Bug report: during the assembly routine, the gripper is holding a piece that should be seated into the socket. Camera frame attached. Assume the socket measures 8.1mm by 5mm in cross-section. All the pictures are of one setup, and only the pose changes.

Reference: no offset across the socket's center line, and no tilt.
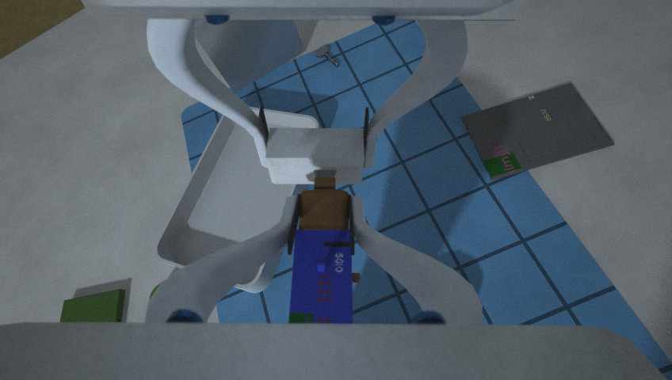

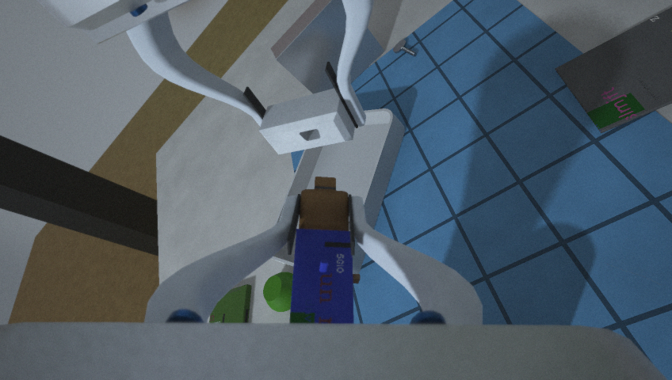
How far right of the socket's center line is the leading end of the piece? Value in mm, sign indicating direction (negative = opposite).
8.7

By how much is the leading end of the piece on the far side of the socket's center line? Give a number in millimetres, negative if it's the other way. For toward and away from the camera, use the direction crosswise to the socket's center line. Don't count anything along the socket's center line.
0.1

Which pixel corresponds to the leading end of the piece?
(325, 180)

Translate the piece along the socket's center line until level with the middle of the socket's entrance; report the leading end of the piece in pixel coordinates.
(333, 140)

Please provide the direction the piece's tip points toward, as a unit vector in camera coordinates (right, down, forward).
[0.01, -0.84, 0.55]

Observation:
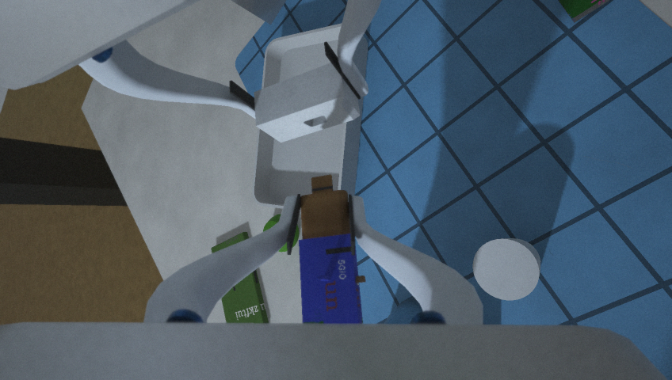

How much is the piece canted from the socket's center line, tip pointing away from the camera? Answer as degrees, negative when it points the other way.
0

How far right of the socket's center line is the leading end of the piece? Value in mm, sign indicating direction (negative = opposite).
0.0

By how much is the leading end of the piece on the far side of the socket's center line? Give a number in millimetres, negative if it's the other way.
5.1

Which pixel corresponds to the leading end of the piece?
(322, 177)

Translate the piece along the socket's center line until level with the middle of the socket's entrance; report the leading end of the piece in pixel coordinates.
(317, 128)

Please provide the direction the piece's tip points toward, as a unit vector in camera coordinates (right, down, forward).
[-0.08, -0.95, 0.31]

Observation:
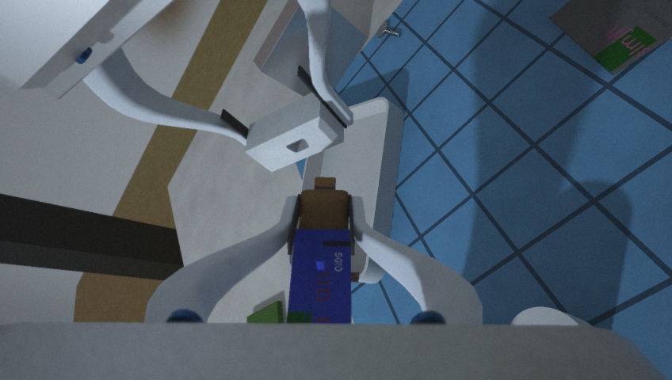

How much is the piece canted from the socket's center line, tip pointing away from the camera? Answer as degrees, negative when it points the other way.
1

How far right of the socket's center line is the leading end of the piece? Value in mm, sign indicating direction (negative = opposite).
10.1

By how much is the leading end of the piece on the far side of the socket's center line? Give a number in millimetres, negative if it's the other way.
5.0

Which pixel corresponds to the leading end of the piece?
(325, 180)

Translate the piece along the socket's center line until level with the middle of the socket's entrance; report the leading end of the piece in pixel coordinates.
(326, 156)

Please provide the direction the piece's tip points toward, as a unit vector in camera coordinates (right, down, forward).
[0.02, -0.82, 0.57]

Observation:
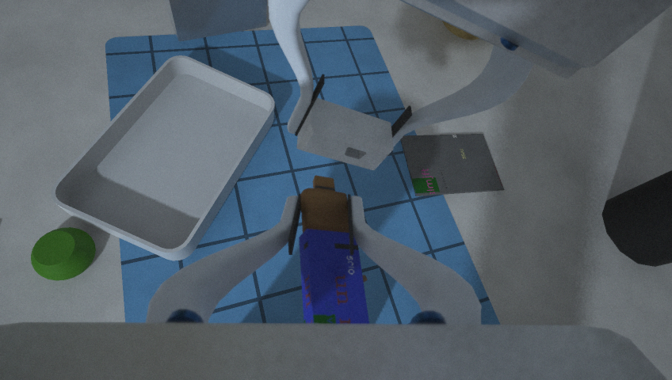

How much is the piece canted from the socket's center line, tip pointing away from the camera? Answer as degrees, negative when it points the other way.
-3

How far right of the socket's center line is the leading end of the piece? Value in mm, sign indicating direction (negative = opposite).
-11.9

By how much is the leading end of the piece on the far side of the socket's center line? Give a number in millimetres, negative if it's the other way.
-3.8

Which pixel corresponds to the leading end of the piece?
(322, 179)

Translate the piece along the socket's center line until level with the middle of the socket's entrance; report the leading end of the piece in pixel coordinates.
(323, 147)

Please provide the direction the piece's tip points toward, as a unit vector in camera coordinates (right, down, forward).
[-0.11, -0.86, 0.50]

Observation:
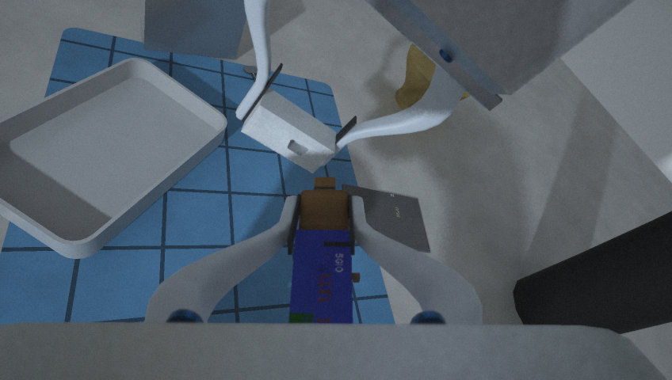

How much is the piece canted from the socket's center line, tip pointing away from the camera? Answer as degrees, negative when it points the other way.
-11

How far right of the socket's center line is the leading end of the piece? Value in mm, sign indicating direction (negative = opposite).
11.9

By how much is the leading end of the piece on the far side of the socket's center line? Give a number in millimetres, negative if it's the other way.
-2.7

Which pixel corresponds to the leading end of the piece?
(325, 180)

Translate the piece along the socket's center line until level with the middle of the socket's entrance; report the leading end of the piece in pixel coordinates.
(328, 147)

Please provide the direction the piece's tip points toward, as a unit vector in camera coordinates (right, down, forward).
[0.01, -0.84, 0.55]

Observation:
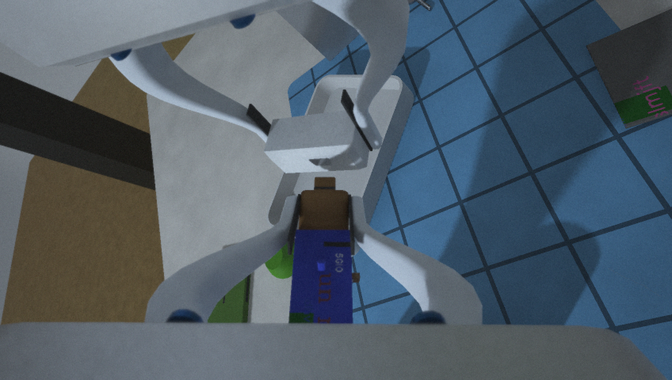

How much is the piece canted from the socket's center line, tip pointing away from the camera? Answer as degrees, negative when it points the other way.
11

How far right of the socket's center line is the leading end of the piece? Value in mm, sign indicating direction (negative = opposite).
2.5

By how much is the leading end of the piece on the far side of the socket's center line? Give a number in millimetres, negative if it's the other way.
3.7

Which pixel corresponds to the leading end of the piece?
(325, 180)

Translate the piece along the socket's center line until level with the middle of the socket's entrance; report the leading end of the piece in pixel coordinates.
(327, 168)

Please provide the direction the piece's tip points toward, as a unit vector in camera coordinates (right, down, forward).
[0.01, -0.84, 0.55]
